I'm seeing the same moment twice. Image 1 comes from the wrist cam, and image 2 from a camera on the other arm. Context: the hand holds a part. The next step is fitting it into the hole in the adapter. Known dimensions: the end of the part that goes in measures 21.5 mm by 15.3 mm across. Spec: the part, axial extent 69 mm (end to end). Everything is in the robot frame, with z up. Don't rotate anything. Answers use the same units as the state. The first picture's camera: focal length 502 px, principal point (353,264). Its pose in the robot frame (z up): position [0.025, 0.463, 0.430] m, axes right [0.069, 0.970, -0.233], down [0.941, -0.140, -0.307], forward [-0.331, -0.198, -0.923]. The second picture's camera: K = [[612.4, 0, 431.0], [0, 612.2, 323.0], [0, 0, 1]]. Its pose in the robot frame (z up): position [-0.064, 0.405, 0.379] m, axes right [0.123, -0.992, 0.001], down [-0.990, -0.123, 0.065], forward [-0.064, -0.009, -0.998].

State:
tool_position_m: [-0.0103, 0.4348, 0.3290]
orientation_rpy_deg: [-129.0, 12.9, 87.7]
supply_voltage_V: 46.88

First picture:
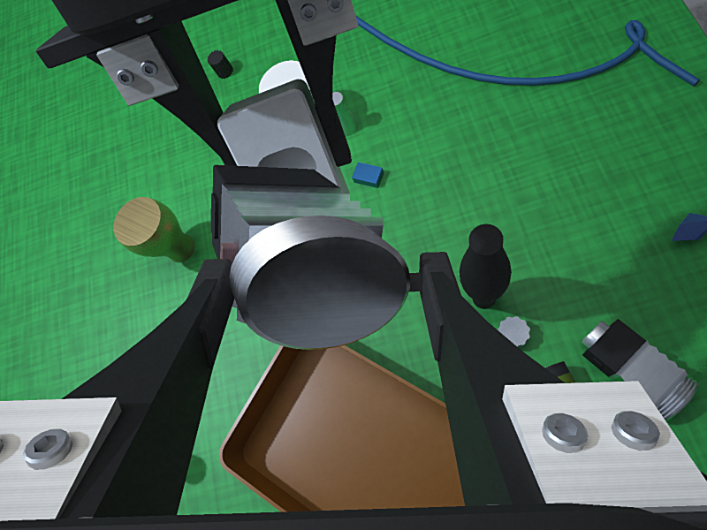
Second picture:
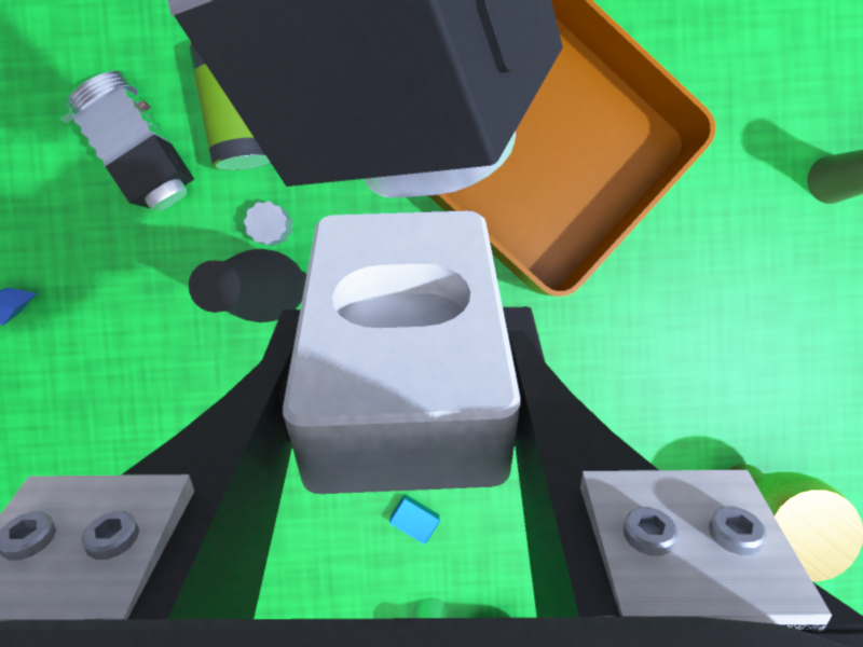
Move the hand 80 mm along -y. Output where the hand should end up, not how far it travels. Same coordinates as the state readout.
[-0.0103, 0.3548, 0.3290]
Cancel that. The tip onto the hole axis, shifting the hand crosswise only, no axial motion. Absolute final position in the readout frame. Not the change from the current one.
[-0.0105, 0.4409, 0.3282]
